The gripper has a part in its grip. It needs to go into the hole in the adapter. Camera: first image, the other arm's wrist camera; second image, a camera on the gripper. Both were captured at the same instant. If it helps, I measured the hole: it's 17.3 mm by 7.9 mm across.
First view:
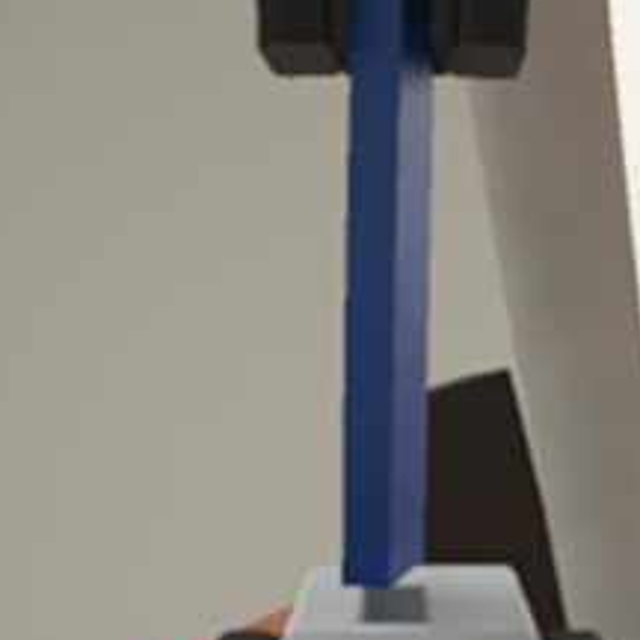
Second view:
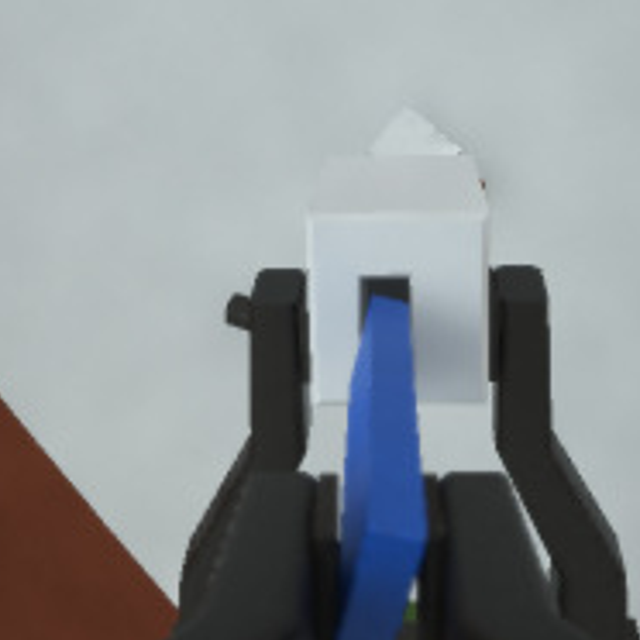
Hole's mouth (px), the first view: [394, 601]
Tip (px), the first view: [384, 573]
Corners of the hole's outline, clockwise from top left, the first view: [365, 583], [425, 583], [427, 622], [358, 622]
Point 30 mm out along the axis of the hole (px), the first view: [393, 357]
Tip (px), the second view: [378, 343]
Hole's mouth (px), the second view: [386, 329]
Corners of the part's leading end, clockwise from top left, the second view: [372, 294], [408, 302], [384, 390], [349, 382]
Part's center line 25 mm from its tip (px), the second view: [378, 399]
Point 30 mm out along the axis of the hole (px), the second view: [383, 396]
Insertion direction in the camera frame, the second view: [0.02, -0.38, 0.92]
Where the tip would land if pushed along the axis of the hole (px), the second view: [379, 335]
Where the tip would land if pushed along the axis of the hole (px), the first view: [384, 603]
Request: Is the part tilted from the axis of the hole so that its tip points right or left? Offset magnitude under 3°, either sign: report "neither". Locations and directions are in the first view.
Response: neither
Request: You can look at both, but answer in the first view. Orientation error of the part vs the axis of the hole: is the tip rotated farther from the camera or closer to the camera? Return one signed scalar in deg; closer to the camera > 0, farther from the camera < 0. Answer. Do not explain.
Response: 0
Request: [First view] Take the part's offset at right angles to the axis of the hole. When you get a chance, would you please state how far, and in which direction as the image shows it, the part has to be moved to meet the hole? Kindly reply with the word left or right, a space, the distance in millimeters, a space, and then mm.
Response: right 1 mm
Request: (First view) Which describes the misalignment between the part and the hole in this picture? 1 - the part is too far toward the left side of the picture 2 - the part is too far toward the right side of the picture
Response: 1
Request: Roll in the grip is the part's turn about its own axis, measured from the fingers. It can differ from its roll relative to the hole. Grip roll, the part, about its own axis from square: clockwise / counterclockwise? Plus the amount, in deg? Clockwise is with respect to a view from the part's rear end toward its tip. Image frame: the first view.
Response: 14° clockwise
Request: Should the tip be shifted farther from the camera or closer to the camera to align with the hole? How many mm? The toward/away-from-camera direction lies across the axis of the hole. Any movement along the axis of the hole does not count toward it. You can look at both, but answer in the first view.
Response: 1 mm farther
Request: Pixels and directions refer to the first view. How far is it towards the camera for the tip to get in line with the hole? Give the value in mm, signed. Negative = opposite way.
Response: -1
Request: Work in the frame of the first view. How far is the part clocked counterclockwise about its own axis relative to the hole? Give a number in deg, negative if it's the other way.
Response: -15
